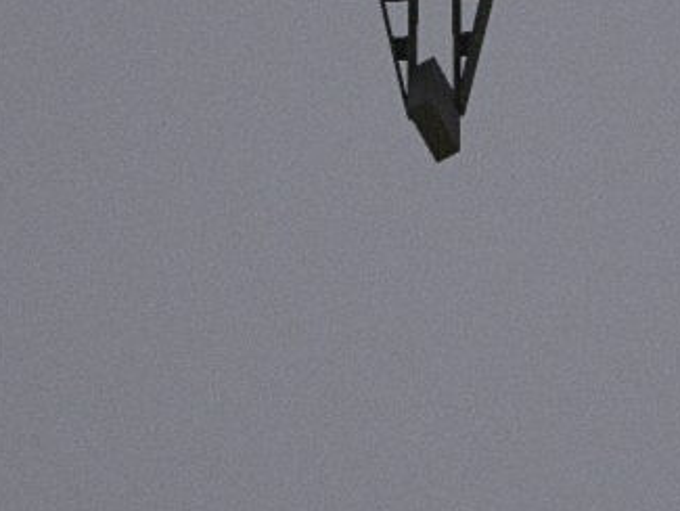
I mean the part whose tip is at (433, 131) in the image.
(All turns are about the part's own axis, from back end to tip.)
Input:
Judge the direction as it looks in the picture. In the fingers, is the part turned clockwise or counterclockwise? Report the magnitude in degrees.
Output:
23° counterclockwise
